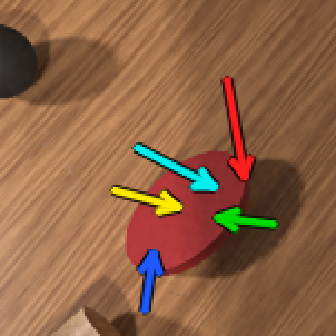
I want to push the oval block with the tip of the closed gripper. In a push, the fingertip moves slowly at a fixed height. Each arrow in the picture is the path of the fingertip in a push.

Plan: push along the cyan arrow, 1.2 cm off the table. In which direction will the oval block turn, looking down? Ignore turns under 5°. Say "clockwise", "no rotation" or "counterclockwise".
clockwise
